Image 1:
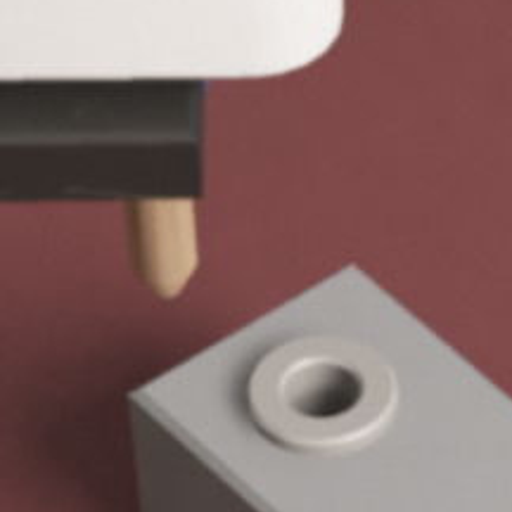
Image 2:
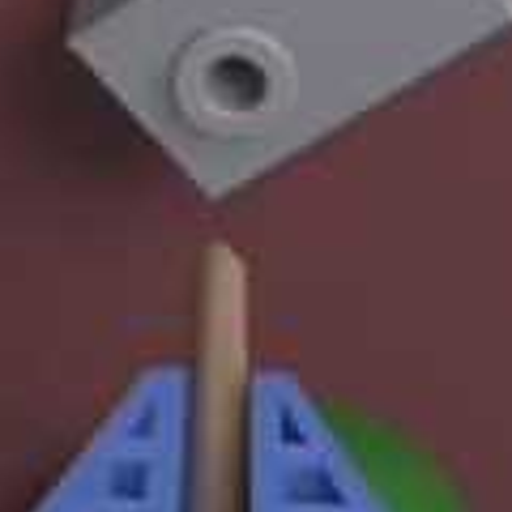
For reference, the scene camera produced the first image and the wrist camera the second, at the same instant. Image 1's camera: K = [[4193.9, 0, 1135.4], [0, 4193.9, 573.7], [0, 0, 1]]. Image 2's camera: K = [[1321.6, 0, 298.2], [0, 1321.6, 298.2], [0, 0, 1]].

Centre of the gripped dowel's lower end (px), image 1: (165, 287)
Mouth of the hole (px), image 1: (321, 387)
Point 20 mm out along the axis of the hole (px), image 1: (312, 227)
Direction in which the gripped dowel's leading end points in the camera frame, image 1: [-0.11, 0.63, 0.77]
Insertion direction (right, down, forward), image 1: [-0.11, 0.65, 0.76]
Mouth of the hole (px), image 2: (233, 87)
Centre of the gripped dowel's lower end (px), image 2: (217, 252)
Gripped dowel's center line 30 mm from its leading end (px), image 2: (215, 463)
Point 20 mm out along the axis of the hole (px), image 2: (229, 197)
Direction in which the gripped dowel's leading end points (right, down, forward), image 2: [-0.04, -0.64, 0.77]
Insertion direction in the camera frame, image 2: [-0.02, -0.64, 0.77]
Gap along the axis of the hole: 12.0 mm
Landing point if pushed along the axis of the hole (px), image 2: (220, 186)
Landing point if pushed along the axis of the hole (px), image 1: (174, 382)
